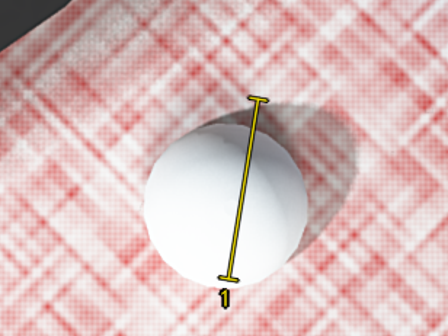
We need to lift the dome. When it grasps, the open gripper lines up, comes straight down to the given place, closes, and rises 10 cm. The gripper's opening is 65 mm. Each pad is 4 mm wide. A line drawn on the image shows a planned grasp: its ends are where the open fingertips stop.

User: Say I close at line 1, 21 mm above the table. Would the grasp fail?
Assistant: Yes.
